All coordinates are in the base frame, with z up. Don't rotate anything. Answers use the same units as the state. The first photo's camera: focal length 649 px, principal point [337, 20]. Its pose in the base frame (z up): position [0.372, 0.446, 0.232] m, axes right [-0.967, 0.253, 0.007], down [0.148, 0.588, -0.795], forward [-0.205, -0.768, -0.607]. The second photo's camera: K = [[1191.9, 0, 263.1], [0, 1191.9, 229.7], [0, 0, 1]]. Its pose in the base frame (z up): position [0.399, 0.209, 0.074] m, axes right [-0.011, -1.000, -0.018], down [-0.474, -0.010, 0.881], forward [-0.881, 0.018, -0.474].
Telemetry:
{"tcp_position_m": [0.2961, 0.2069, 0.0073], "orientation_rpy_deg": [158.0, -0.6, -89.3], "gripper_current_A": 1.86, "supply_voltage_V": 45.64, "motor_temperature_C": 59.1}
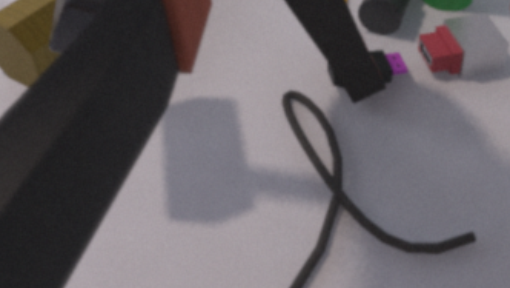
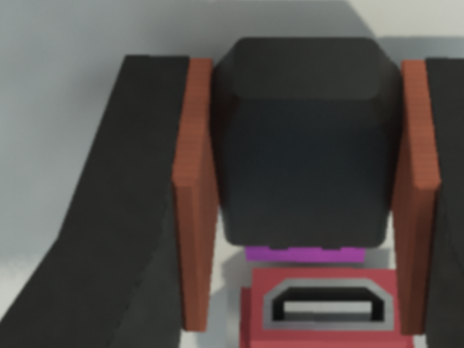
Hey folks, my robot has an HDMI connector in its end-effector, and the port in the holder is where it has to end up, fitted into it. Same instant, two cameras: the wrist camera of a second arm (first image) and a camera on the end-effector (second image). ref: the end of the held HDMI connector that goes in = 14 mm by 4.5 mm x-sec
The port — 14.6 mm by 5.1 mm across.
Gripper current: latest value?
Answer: 1.86 A
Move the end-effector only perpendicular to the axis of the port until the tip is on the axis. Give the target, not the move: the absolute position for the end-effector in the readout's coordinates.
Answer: [0.2961, 0.2038, 0.0089]
